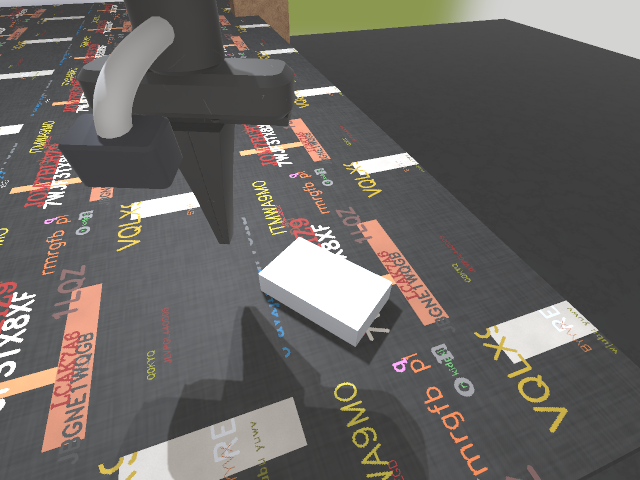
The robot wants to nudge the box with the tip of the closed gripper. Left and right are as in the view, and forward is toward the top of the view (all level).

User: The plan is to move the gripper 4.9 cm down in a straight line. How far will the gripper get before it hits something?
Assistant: All the way
